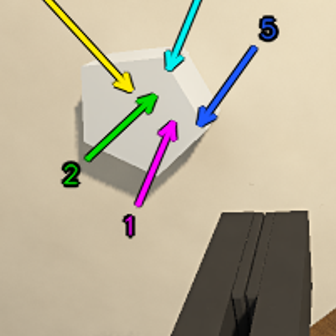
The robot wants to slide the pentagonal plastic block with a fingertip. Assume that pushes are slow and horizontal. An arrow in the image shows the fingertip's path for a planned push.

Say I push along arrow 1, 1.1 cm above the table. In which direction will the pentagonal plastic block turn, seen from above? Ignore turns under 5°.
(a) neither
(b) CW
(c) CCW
c
